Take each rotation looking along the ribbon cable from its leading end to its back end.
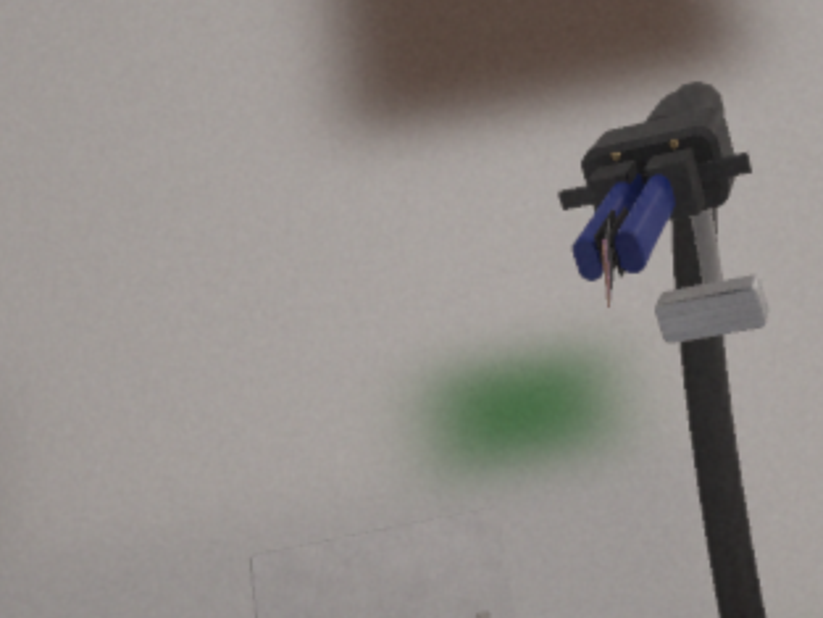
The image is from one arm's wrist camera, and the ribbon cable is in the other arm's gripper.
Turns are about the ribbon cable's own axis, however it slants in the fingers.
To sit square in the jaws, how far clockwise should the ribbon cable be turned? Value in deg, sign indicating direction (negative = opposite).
-12
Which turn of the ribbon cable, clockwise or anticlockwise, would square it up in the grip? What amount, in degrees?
12° anticlockwise
